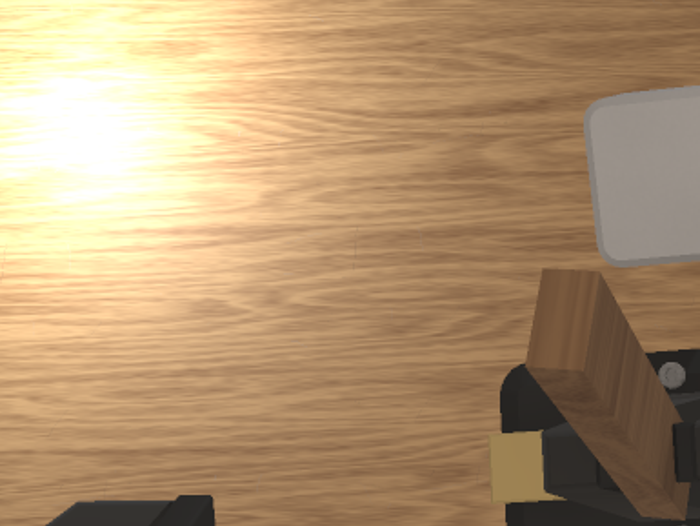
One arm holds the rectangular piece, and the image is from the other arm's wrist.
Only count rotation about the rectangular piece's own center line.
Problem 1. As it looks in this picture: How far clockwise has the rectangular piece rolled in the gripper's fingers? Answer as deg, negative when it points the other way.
8.8
